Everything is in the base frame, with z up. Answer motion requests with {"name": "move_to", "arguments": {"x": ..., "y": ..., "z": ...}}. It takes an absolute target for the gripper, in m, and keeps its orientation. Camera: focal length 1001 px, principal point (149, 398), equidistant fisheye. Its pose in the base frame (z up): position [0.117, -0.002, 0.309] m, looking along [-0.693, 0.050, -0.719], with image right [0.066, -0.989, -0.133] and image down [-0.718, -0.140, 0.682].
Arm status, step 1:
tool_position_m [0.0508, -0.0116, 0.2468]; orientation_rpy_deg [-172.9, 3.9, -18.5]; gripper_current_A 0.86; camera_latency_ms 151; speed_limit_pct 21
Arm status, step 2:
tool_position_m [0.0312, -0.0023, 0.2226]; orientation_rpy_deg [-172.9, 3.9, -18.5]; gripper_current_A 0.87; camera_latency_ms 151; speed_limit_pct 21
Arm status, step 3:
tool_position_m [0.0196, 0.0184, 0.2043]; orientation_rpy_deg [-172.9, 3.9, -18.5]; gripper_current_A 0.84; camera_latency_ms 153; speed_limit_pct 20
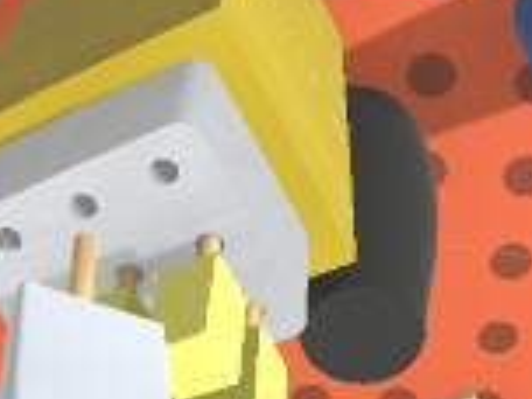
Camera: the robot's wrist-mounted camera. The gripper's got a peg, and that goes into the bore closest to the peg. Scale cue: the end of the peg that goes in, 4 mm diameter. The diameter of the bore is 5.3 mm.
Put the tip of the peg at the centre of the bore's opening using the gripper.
{"name": "move_to", "arguments": {"x": 0.0174, "y": 0.0214, "z": 0.1900}}

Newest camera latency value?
153 ms
